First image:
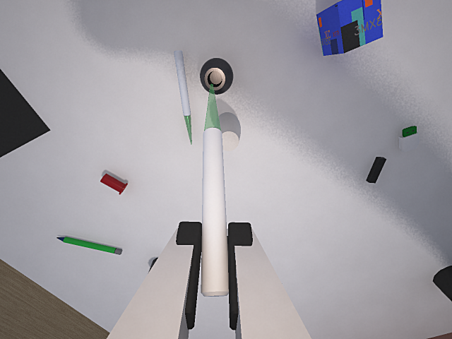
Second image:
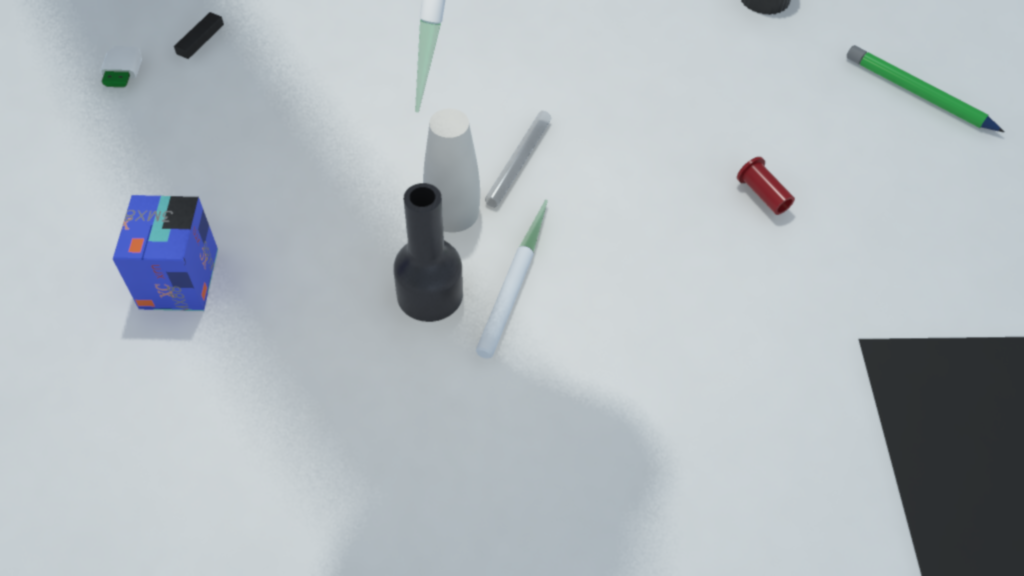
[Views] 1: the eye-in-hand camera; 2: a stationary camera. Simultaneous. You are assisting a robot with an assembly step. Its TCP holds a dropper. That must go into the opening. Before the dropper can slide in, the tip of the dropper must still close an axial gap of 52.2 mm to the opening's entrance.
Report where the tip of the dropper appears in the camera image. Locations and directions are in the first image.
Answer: (211, 85)
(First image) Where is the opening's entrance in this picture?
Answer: (214, 79)
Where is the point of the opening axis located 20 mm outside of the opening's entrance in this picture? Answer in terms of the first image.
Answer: (213, 80)
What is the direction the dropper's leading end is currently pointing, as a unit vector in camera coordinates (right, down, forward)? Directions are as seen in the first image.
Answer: [-0.03, -0.84, 0.53]
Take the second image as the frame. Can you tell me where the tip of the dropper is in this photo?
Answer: (416, 111)
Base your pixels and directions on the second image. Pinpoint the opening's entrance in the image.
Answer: (422, 196)
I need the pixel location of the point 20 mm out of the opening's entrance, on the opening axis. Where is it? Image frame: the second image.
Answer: (420, 166)
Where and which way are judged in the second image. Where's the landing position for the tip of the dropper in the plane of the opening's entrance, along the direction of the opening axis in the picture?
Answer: (423, 195)
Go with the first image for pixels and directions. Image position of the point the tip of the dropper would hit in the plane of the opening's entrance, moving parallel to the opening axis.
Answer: (214, 80)
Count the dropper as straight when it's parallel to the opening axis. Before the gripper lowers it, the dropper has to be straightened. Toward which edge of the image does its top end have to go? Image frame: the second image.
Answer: Left
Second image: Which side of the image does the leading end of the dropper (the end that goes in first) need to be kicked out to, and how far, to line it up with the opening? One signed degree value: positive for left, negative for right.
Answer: -13°
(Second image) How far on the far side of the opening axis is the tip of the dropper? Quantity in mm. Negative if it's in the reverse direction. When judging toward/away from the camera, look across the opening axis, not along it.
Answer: +0.6
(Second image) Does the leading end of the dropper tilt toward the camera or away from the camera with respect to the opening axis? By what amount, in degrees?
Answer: Toward, 29 degrees
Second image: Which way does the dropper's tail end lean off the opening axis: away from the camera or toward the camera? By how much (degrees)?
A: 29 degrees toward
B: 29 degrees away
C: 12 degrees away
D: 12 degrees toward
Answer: B
